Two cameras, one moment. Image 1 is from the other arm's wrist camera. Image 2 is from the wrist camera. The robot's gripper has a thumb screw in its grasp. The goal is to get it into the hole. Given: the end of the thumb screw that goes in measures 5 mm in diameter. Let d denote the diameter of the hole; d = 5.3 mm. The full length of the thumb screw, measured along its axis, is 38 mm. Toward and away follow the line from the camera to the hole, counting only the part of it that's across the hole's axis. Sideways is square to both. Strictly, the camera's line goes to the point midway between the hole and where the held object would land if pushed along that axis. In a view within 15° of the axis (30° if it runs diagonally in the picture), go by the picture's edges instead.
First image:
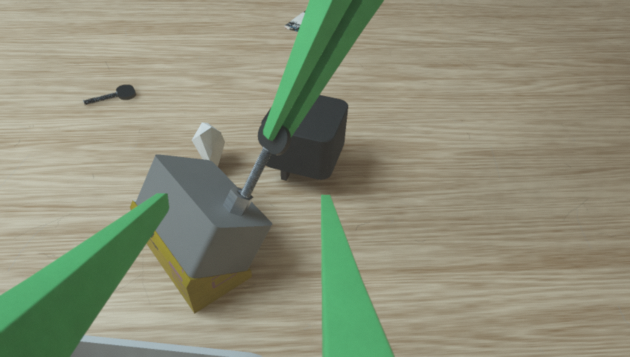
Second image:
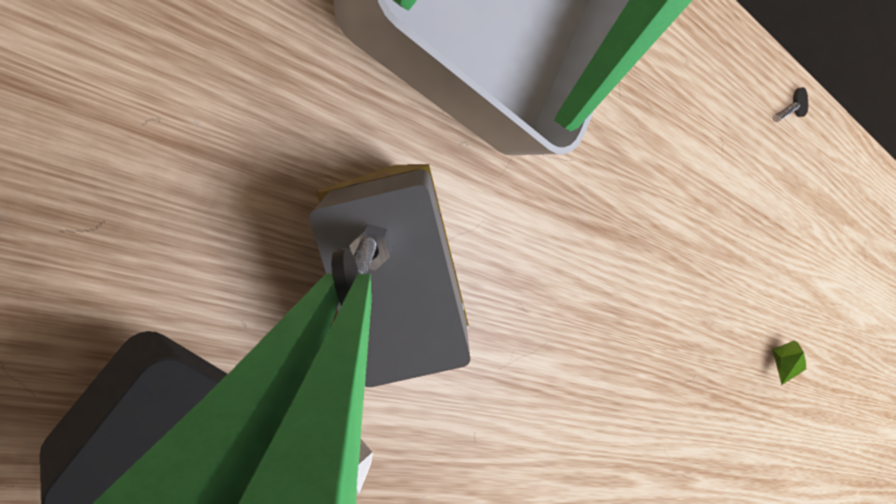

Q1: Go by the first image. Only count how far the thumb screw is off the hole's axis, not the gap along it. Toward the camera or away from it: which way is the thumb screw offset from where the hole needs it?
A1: Toward

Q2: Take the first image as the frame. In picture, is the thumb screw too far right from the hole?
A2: Yes

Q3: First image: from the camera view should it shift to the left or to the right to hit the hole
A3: to the left

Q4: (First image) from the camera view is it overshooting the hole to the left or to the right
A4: to the right

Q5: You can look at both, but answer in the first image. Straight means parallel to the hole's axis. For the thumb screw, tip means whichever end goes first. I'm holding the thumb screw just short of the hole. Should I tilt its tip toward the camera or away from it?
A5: Away from the camera.
